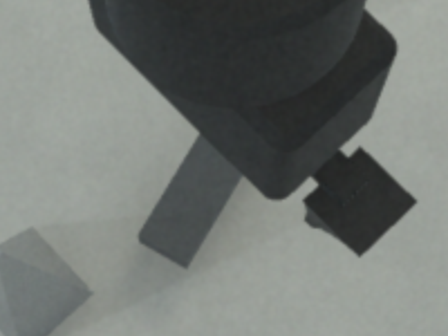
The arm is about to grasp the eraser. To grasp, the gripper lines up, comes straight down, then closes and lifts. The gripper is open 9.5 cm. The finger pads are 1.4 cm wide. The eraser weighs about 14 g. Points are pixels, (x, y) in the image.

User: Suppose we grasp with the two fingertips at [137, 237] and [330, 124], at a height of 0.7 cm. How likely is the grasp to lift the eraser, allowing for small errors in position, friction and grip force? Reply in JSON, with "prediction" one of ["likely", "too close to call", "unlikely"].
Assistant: {"prediction": "too close to call"}
